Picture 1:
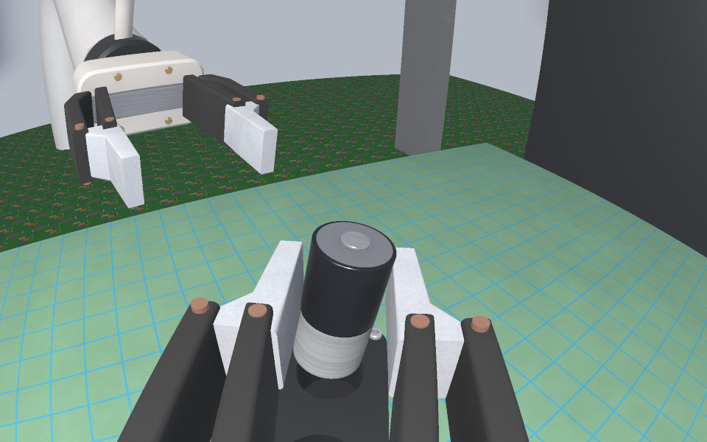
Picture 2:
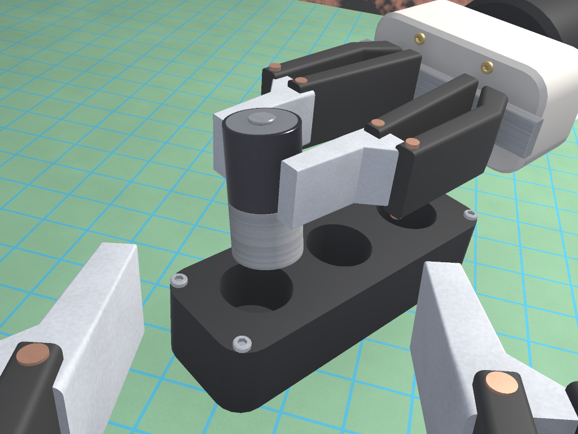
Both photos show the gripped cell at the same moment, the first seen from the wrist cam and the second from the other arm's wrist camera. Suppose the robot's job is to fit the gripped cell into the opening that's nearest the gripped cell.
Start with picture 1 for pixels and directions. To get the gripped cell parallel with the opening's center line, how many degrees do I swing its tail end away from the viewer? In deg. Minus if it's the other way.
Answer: -0.1
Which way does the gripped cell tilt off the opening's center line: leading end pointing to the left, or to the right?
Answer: left
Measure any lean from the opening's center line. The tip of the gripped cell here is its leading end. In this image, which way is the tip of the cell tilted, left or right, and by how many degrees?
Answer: Left, 9.4 degrees
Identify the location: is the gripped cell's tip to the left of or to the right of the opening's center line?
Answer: left
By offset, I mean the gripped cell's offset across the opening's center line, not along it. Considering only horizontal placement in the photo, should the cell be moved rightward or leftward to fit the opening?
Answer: It should be moved rightward.
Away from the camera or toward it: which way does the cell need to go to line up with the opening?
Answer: away
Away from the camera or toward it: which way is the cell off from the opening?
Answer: toward
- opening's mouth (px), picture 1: (329, 371)
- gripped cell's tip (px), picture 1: (327, 351)
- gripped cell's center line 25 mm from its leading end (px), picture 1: (339, 304)
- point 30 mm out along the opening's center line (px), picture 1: (329, 320)
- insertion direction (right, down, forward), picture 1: [-0.04, 0.86, 0.50]
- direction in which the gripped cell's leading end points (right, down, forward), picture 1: [-0.20, 0.85, 0.49]
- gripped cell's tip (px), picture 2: (267, 250)
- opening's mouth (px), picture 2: (256, 286)
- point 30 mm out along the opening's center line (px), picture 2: (262, 222)
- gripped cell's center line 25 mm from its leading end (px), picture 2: (264, 189)
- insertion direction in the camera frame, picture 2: [-0.10, 0.80, 0.59]
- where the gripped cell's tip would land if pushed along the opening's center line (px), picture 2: (264, 283)
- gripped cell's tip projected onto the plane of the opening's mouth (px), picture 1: (327, 377)
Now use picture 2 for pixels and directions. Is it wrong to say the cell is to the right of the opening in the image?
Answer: No
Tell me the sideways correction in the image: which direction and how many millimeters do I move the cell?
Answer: Left, 3 mm
